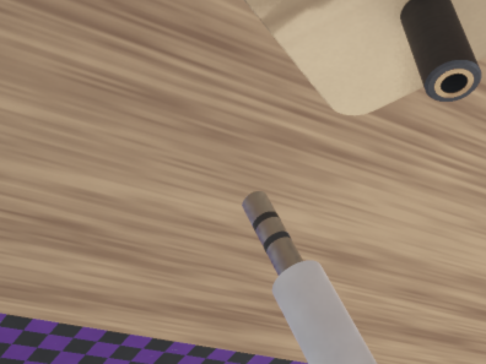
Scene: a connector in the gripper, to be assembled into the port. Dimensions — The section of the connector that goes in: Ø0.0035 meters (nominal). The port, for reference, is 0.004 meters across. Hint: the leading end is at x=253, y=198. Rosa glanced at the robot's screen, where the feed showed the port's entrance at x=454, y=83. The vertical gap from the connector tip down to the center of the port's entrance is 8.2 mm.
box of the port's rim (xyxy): [440, 72, 467, 93]
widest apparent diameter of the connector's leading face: 19 px
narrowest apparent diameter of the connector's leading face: 11 px
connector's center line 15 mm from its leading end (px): x=300, y=286
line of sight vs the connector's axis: 53°
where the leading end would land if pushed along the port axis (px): x=246, y=150
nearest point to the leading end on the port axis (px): x=471, y=127
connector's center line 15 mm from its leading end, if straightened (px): x=267, y=299

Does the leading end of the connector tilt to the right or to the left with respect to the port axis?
left

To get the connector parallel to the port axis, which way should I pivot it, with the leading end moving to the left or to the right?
right

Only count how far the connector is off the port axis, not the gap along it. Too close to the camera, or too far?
Too far.
